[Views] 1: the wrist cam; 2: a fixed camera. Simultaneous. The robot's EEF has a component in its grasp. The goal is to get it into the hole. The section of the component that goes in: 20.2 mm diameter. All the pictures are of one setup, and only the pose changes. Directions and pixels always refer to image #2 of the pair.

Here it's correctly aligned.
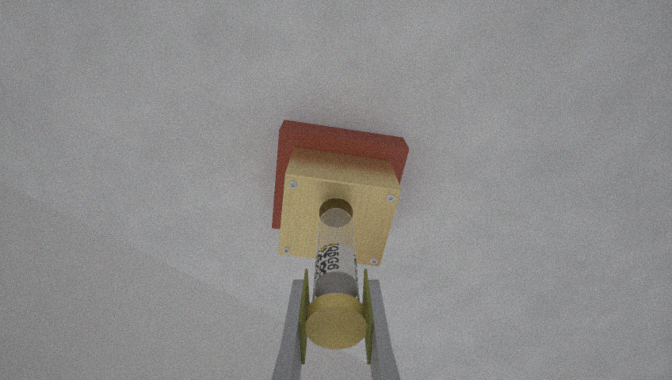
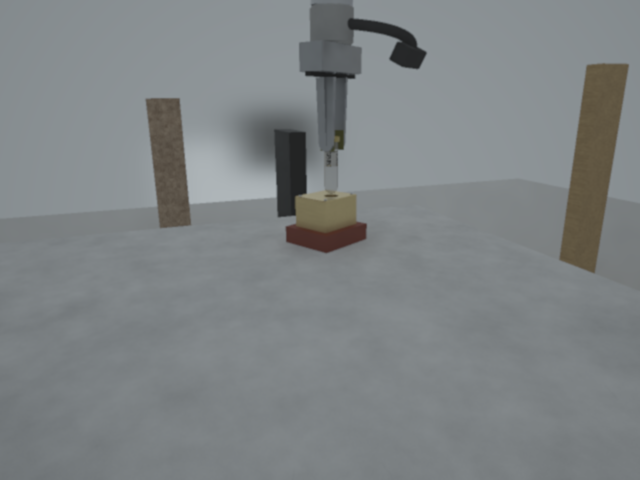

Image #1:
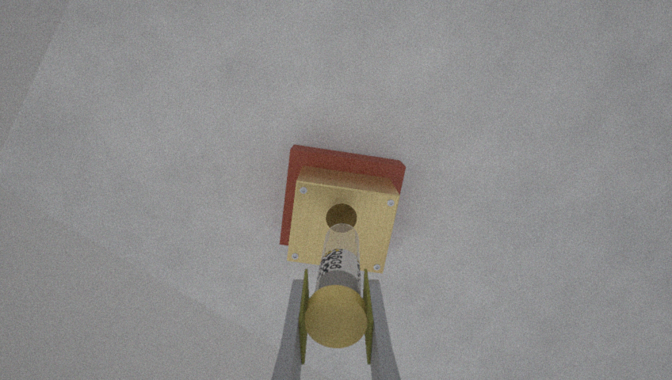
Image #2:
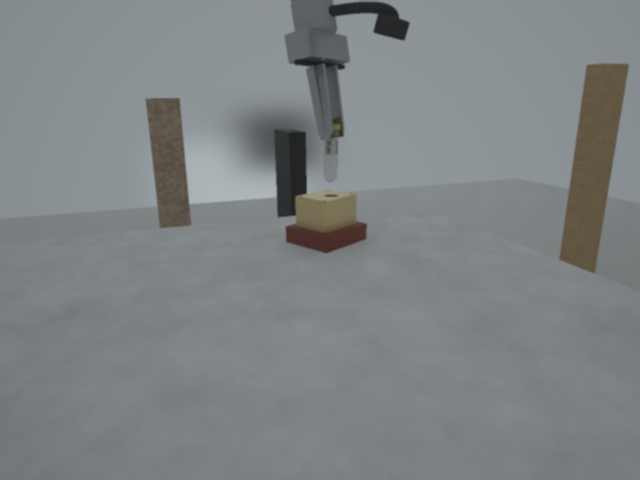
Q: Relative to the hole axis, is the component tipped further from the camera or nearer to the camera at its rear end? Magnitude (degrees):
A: Further, 3°

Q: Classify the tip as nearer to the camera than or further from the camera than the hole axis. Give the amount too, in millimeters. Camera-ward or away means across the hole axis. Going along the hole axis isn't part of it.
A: Further, 1 mm

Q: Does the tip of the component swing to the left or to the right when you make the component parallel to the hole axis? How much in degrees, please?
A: Right, 2°

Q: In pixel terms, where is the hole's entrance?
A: [331, 195]

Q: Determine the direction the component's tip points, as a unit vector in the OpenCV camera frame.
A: [-0.02, 0.97, 0.23]

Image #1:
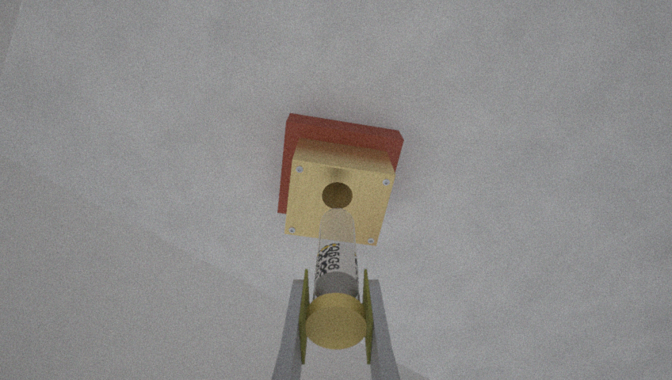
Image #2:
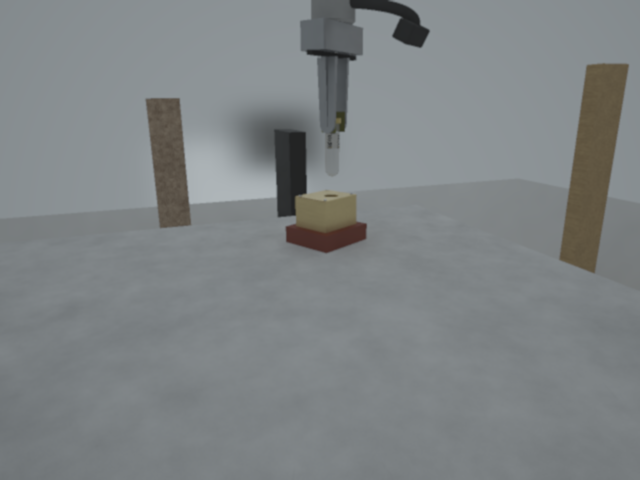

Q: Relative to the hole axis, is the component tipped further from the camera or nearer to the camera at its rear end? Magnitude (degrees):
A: Further, 1°

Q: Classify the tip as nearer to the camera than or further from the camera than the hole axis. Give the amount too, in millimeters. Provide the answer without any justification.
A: Nearer, 1 mm

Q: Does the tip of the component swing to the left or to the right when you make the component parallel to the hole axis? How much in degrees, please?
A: 0°

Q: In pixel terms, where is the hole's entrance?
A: [331, 195]

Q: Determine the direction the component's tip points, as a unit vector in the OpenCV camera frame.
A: [0.01, 0.96, 0.27]

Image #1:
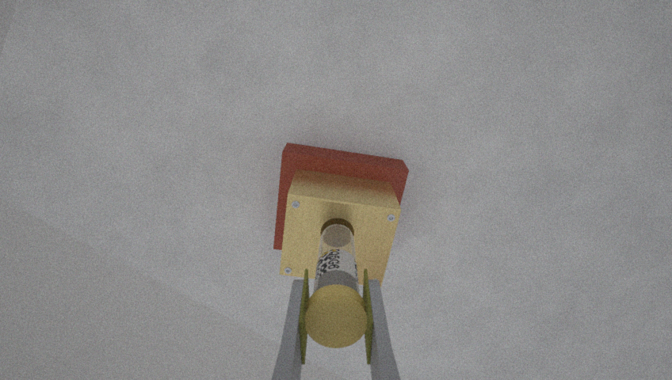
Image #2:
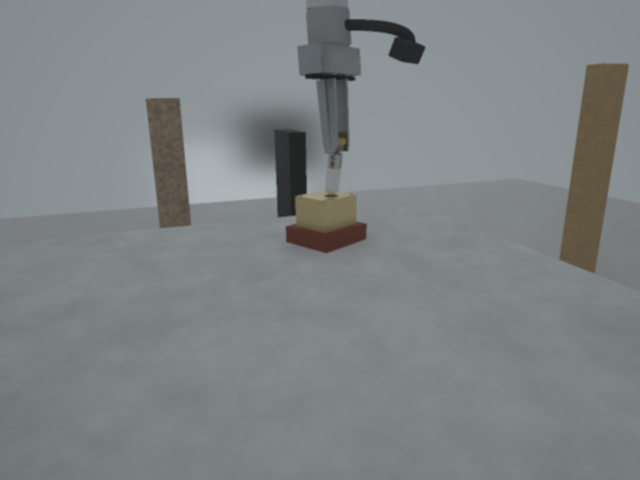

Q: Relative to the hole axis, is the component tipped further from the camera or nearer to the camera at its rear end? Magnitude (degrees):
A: Nearer, 3°

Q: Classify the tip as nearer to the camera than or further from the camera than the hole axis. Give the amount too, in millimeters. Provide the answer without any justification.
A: 0 mm

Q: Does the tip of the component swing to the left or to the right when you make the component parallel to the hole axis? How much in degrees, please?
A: Right, 6°

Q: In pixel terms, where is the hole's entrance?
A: [331, 195]

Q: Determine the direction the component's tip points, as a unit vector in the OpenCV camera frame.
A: [-0.09, 0.94, 0.33]
